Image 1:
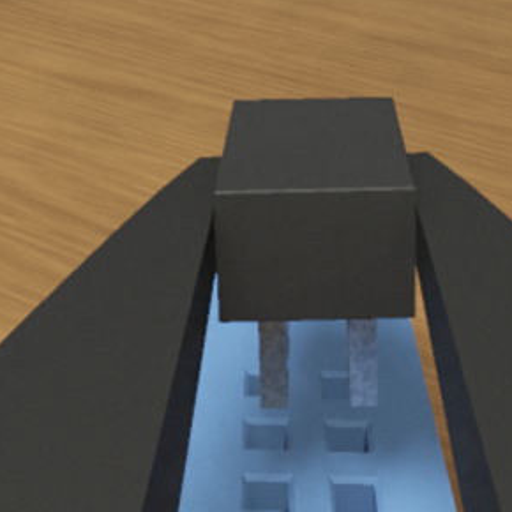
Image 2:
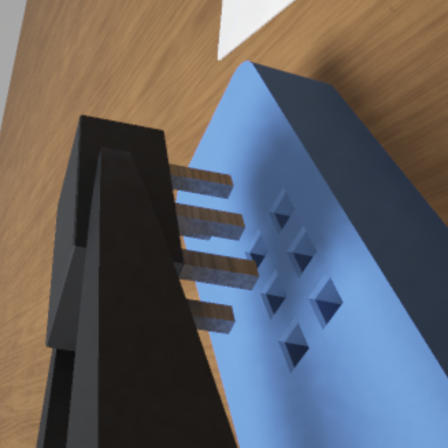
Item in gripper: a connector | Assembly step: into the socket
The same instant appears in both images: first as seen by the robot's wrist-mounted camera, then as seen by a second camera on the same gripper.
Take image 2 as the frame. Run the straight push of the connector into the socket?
No. Swing the connector's back end 6° nearer to the camera, pivoting on its leading end. Twist it 3° anticlockwise, as seen from its back end. Shift the connector 2.3 mm toward the bottom of the picture and 1.9 mm nearer to the camera. Then push it straight in.
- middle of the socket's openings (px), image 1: (308, 434)
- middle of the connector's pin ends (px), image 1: (317, 352)
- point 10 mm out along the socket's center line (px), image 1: (314, 375)
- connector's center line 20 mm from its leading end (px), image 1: (315, 224)
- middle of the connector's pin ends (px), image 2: (229, 249)
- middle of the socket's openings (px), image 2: (286, 273)
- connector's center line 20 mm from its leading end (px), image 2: (130, 232)
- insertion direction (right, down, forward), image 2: [0.95, 0.23, 0.22]
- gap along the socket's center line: 11.8 mm
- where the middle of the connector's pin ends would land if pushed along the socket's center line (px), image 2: (283, 260)
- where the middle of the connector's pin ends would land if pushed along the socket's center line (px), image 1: (311, 421)
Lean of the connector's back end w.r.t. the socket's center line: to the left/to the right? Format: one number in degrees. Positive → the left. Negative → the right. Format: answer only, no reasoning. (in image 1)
6
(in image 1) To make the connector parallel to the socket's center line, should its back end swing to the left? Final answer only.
no
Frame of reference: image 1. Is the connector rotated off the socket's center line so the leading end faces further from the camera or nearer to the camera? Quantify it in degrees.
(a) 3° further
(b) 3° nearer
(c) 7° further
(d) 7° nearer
b
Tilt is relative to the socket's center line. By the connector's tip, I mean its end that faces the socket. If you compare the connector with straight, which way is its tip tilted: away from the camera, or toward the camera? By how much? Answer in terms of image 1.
Toward the camera, 3 degrees
